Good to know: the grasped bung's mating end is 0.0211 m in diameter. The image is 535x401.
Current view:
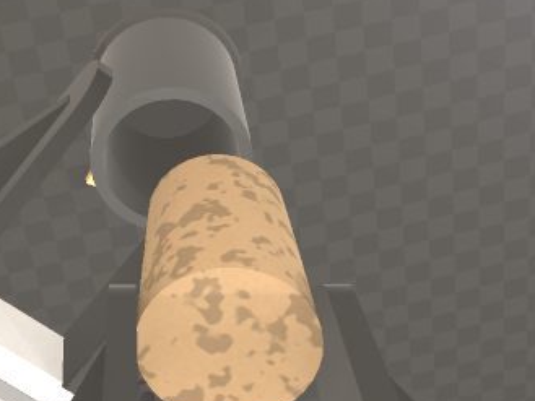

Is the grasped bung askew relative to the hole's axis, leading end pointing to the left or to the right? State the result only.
right
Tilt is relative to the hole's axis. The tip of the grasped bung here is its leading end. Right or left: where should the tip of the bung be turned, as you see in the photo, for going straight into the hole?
left
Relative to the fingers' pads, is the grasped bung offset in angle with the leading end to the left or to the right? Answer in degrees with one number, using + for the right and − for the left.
2.2
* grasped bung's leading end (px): (216, 214)
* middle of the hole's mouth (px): (171, 161)
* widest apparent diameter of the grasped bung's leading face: 136 px
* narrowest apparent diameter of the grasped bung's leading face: 117 px
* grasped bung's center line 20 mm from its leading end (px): (223, 293)
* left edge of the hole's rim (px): (103, 168)
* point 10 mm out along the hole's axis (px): (173, 192)
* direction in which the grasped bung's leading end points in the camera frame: [0.06, -0.38, 0.92]
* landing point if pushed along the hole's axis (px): (208, 160)
